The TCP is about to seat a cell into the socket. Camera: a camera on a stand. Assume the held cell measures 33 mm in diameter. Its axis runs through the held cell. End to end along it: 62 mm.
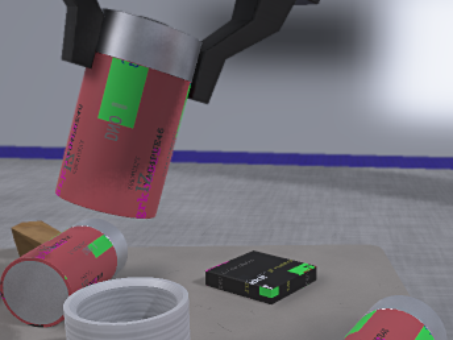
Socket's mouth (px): [127, 299]
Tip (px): [106, 204]
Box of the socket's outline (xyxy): [75, 281, 177, 319]
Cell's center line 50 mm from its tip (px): [144, 58]
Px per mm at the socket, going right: 3.0
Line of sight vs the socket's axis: 67°
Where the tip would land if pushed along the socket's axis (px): [113, 298]
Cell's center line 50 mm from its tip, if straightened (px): [94, 50]
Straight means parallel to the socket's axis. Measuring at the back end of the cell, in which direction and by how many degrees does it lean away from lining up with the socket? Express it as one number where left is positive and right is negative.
-18°
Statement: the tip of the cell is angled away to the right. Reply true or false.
false
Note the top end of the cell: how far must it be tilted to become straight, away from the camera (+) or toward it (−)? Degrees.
-4°
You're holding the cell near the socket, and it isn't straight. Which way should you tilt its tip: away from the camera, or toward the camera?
away
